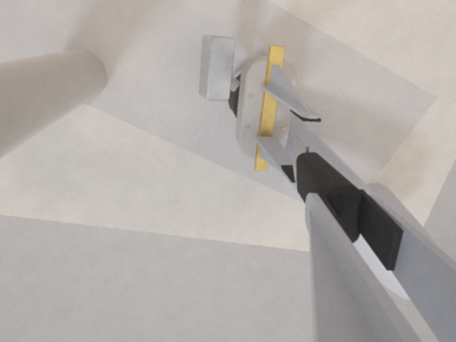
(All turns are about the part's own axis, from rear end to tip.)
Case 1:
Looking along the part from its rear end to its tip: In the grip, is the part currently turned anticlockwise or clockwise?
anticlockwise
